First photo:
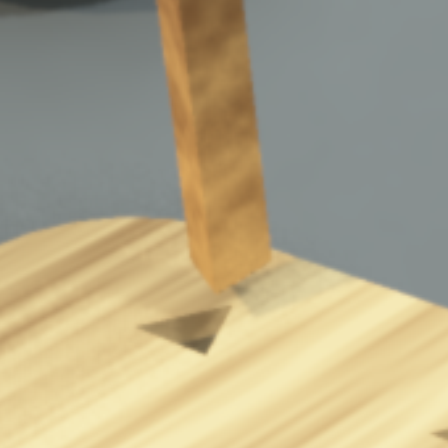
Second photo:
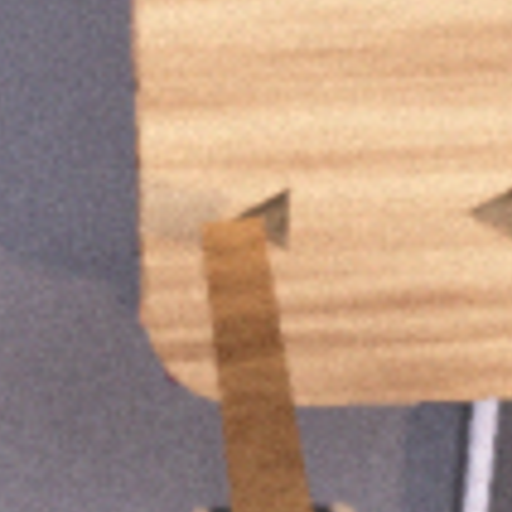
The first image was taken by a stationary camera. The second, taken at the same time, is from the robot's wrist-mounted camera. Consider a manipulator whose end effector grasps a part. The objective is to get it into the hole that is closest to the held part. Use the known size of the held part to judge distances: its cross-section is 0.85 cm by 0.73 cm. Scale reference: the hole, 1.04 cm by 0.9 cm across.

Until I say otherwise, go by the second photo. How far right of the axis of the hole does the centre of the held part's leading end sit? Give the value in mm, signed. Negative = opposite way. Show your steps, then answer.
Tip at (231, 233), hole at (267, 220)
Gap along the axis ≈ 3.7 mm
Pushed straight in, it lands at (229, 220)
Its miss has a component of 38.0 px left
Scale that way ≈ 7.19 px/mm
Offset = 38.0 / 7.19 = 5.3 mm
Answer: -5.3

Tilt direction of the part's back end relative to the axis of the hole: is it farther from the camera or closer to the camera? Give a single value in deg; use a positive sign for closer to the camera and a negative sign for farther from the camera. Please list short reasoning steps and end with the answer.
Tip at (231, 233)
50 mm back along its center line: (262, 456)
If it were straight, that would be at (262, 456)
The difference has a component of 0.0 px farther from the camera
At about 6.95 px/mm, that's 0.0 / 6.95 = 0.0 mm
Its back end leans asin(0.0 / 50) = 0° that way
Answer: 0

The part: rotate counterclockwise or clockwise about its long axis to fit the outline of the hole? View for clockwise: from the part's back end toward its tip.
counterclockwise
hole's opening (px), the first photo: (191, 328)
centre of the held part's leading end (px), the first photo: (226, 275)
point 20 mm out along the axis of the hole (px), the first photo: (166, 145)
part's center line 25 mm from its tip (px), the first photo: (197, 41)
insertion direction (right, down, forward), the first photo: [0.12, 0.88, 0.46]
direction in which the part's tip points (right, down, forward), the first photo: [0.12, 0.88, 0.46]
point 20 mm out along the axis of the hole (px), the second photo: (281, 296)
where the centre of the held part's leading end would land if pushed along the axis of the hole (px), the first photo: (230, 307)

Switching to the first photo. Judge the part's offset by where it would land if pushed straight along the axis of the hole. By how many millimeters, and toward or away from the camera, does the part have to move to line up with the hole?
3.4 mm toward the camera.

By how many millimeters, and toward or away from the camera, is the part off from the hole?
3.4 mm away from the camera.
